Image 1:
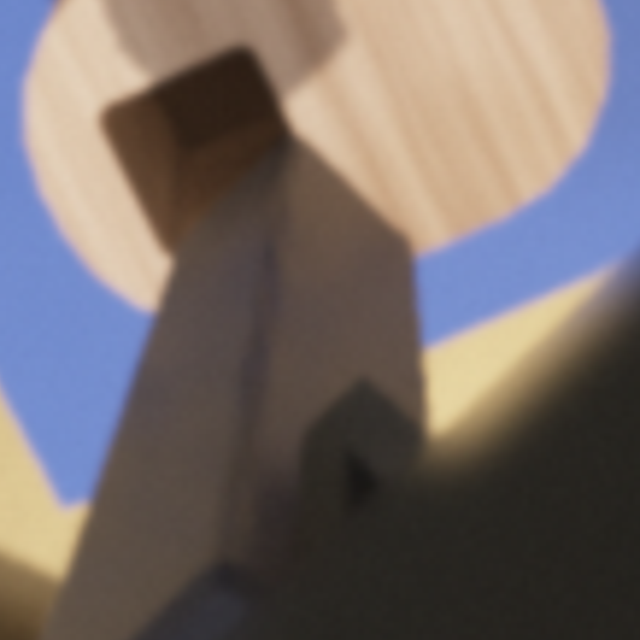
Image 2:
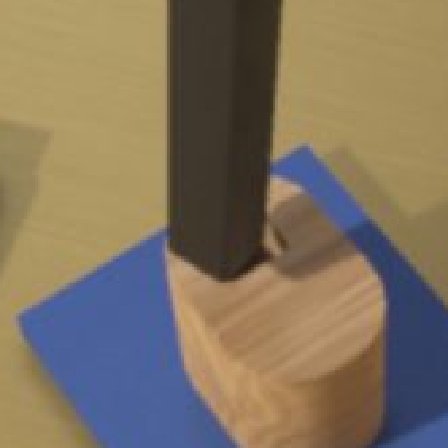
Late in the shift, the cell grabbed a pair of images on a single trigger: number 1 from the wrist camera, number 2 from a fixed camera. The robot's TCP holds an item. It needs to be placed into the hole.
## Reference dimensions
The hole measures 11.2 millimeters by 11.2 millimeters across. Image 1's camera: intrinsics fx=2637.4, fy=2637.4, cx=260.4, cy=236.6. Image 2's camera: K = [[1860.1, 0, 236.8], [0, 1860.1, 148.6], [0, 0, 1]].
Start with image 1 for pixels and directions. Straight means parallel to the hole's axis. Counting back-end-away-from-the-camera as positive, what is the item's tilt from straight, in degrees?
-5 degrees
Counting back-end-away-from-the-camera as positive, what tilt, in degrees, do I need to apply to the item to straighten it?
5 degrees
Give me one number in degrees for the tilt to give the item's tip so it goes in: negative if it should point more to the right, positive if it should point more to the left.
+2°
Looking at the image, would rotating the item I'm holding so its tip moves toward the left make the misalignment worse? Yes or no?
No
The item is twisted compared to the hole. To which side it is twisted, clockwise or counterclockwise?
Counterclockwise
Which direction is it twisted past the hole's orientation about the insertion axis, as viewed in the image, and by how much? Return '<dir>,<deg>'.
counterclockwise,20
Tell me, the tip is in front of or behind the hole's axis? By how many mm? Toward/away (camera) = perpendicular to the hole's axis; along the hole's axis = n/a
Behind, 3.5 mm
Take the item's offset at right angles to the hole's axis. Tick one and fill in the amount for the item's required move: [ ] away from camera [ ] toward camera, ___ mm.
Toward camera, 3.5 mm
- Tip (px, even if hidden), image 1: (295, 249)
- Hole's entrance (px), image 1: (208, 153)
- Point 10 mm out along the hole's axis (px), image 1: (203, 196)
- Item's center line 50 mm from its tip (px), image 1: (265, 488)
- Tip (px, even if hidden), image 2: (216, 245)
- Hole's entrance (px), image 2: (239, 240)
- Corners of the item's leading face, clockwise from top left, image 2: (209, 207), (261, 239), (223, 283), (170, 250)
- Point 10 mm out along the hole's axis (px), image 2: (235, 204)
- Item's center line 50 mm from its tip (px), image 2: (224, 19)
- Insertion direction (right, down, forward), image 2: [0.06, 0.57, 0.82]
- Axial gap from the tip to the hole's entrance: 8.6 mm
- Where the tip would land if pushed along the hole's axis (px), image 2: (220, 275)
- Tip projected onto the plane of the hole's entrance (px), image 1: (294, 209)
